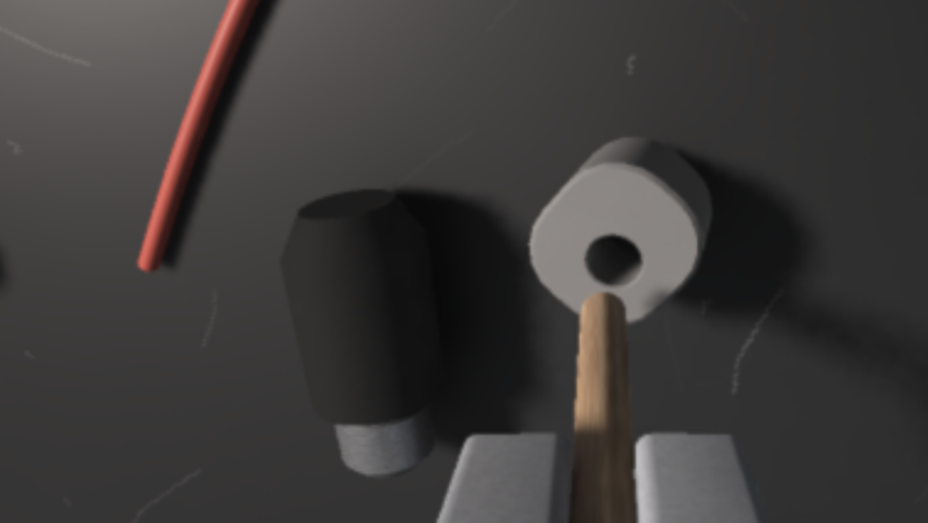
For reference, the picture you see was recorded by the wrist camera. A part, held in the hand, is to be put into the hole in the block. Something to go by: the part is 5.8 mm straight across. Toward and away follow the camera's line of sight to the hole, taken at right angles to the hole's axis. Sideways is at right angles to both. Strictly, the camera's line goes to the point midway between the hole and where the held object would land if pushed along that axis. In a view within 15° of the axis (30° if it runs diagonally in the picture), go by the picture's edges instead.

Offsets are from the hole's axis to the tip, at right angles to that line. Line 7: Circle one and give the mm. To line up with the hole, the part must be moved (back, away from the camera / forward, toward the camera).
Forward, toward the camera, 3.8 mm
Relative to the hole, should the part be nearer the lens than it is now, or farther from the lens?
Nearer
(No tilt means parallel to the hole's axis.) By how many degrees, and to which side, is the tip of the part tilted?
10° to the left
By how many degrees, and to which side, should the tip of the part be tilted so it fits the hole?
10° to the right
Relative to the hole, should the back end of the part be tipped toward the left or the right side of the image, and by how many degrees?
Toward the left side, 10 degrees
